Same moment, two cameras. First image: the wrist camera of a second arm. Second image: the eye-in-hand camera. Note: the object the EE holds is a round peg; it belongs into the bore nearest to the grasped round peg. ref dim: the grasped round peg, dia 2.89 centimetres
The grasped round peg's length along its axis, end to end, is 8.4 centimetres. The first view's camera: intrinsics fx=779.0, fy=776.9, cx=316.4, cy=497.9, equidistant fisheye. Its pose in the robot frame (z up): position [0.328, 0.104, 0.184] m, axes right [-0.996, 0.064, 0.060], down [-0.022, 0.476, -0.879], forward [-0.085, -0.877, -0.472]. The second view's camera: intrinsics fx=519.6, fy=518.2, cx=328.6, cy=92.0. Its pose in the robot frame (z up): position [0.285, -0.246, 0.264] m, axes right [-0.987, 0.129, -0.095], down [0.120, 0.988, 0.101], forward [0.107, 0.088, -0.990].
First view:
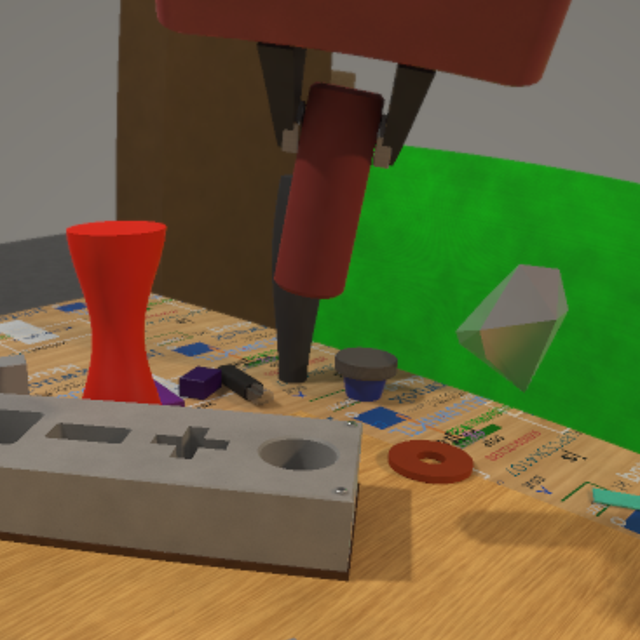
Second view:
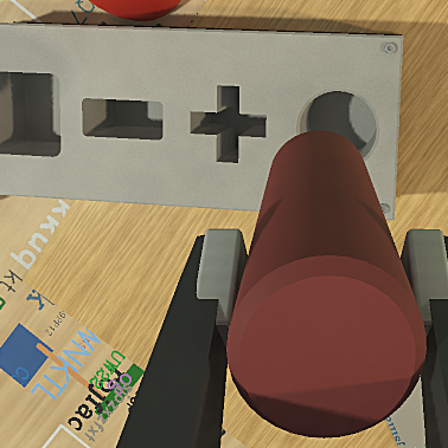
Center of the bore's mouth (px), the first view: (298, 452)
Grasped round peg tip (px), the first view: (308, 288)
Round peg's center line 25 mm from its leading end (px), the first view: (319, 230)
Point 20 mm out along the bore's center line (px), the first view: (301, 410)
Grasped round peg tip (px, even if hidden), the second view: (318, 175)
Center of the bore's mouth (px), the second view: (337, 129)
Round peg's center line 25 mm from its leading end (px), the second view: (319, 206)
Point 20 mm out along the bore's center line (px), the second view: (333, 138)
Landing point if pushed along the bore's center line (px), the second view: (337, 132)
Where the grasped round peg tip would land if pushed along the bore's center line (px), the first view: (298, 453)
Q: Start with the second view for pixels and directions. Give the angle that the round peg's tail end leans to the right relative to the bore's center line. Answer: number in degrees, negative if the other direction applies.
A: 7.5
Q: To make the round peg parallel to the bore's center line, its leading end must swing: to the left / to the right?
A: Right
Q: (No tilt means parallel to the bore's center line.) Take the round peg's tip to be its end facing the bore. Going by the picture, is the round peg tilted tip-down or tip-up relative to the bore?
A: tip-up
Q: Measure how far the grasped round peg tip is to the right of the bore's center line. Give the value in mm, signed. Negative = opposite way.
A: 0.0
